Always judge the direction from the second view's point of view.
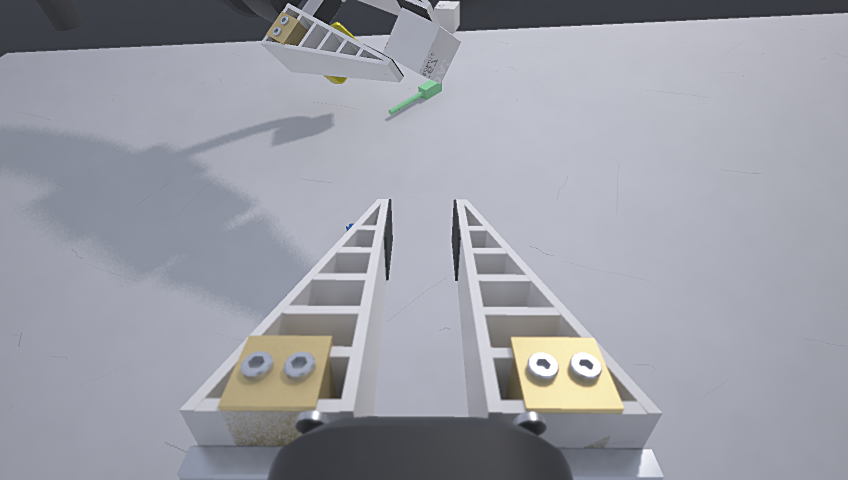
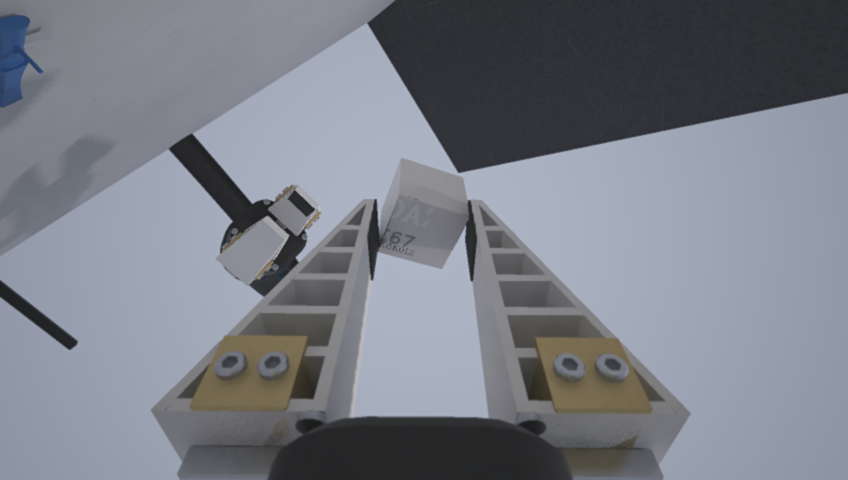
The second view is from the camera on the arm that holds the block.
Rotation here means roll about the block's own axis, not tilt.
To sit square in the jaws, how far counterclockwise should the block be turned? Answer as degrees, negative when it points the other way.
20
